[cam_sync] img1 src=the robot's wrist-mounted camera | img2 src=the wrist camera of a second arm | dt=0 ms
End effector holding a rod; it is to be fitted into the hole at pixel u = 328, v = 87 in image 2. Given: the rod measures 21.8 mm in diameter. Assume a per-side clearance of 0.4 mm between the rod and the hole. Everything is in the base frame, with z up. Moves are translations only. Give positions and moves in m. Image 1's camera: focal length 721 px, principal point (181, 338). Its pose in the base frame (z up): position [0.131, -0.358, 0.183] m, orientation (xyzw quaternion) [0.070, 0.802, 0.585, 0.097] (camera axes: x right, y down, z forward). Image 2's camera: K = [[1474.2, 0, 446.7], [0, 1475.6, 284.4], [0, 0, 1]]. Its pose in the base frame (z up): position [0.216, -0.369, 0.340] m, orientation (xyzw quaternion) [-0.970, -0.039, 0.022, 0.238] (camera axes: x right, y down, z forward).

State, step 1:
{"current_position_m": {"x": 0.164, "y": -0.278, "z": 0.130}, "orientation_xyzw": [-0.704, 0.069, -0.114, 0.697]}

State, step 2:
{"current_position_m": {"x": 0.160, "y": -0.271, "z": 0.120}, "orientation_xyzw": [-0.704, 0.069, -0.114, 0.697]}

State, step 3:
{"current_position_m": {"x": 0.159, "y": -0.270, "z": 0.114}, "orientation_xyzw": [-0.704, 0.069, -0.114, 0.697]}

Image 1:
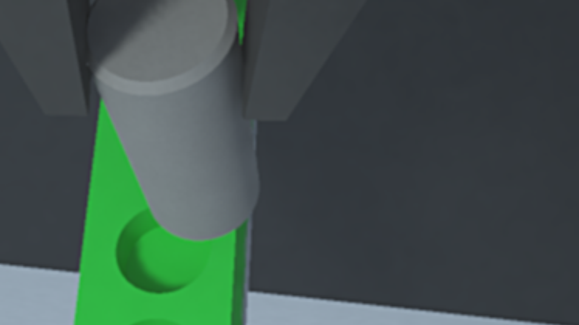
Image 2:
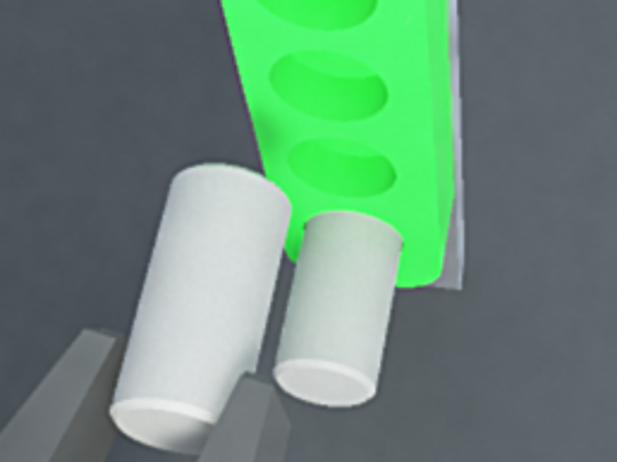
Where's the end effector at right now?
{"x": 0.159, "y": -0.270, "z": 0.114}

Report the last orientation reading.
[-0.704, 0.069, -0.114, 0.697]

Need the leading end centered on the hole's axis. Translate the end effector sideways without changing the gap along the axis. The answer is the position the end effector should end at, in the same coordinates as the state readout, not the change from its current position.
{"x": 0.172, "y": -0.271, "z": 0.114}
